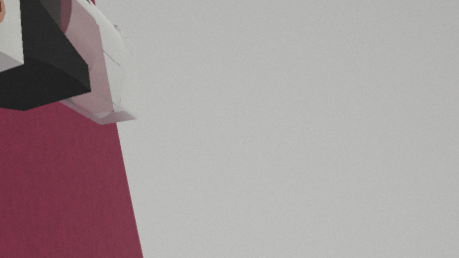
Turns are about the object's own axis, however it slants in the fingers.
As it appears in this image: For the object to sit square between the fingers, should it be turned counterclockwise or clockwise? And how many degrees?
4° counterclockwise
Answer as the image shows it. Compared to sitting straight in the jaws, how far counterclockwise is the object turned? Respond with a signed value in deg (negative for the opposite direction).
-4
